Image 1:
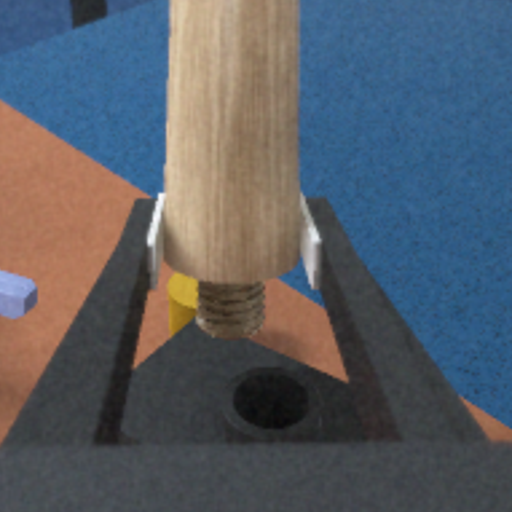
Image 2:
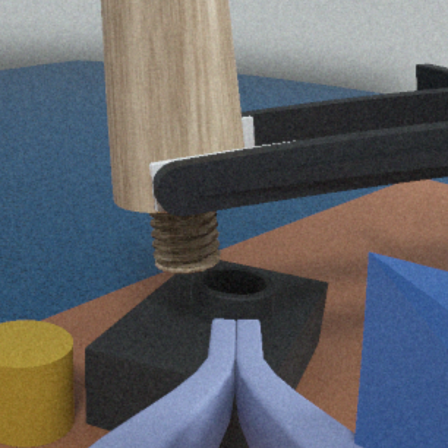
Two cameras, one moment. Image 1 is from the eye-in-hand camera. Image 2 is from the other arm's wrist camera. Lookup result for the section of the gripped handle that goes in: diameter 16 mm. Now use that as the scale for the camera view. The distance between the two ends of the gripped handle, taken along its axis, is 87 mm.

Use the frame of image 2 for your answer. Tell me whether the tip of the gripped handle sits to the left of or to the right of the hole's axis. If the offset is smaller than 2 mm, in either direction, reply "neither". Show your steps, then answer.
Tip at (187, 261), hole at (234, 281)
Gap along the axis ≈ 9.1 mm
Pushed straight in, it lands at (185, 296)
Its miss has a component of 47.6 px to the left
Scale that way ≈ 4.02 px/mm
Offset = 47.6 / 4.02 = 11.8 mm
Answer: left
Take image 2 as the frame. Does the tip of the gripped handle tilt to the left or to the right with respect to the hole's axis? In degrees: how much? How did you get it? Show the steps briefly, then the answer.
Tip at (187, 261)
50 mm back along its center line: (168, 47)
If it were straight, that would be at (206, 46)
The difference has a component of 37.0 px to the left
At about 4.65 px/mm, that's 37.0 / 4.65 = 8.0 mm
Its top leans asin(8.0 / 50) = 9° that way, so its tip points to the right
Answer: 9° right
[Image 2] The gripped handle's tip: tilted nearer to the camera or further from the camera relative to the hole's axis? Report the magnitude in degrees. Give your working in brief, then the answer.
If it were straight, the gripped handle would be seen about 69° from end-on
It's seen about 68° from end-on
Its top leans 69 - 68 = 1° nearer to the camera, so its tip points further from the camera
Answer: 1° further
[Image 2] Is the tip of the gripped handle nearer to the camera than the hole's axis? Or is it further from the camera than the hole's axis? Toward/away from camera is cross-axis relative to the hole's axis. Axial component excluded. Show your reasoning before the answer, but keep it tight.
Image 2: tip at (187, 261), hole at (234, 281)
Image 1: tip at (230, 322), hole at (271, 399)
Let g be the gap along the axis, d the offset away from image 2's camera, and s the offset to the right in image 2
s ≈ -11.9 mm
In image 2 it looks 3.5 mm out along the axis: 0.93 g + 0.37 d + 0.01 s = 3.5
In image 1 it looks -9.9 mm across the axis (right is positive): 0.98 d - 0.21 s = -9.9
Solving: g = 8.9 mm, d = -12.7 mm
Answer: nearer
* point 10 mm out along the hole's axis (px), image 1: (272, 363)
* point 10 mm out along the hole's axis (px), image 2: (238, 245)
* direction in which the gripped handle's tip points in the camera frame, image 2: [0.06, 0.90, 0.43]
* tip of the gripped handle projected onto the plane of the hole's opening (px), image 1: (230, 354)
